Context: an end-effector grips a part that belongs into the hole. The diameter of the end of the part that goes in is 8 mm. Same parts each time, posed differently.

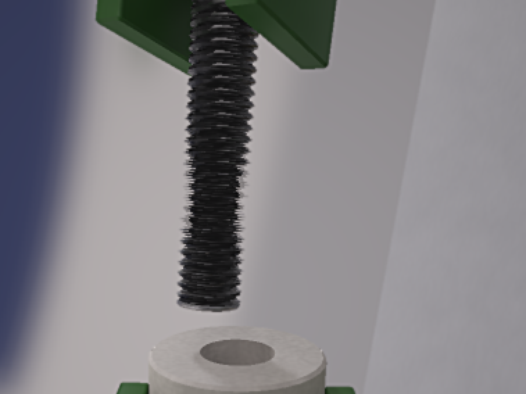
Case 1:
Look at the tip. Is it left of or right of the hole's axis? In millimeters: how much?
Left, 4 mm
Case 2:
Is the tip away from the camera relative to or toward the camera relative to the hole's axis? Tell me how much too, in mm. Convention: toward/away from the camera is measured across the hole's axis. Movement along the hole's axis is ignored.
Away, 2 mm
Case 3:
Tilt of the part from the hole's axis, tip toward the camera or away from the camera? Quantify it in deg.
Toward, 5°
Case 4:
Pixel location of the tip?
(208, 305)

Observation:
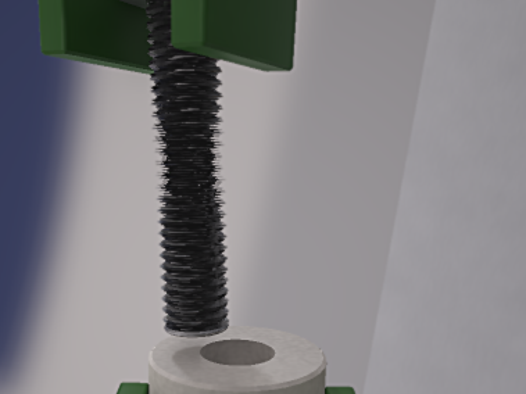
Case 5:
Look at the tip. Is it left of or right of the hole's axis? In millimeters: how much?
Left, 5 mm
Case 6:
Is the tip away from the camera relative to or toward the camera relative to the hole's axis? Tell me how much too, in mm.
Away, 1 mm
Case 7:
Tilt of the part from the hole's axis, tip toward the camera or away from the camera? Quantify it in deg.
Toward, 1°
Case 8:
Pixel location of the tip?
(196, 328)

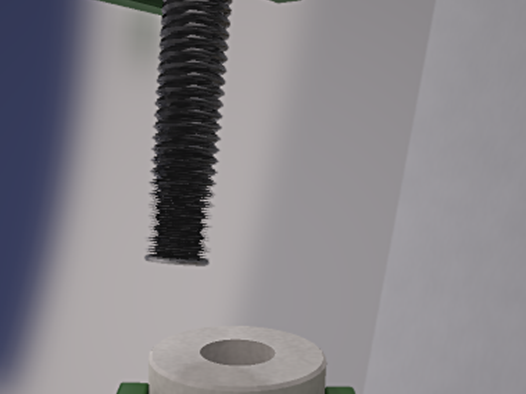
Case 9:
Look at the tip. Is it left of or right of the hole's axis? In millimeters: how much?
Left, 7 mm
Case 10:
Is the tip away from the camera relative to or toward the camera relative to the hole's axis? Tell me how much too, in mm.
Away, 2 mm
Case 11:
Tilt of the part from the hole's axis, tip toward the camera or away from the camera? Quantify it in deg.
Toward, 8°
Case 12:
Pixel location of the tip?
(176, 262)
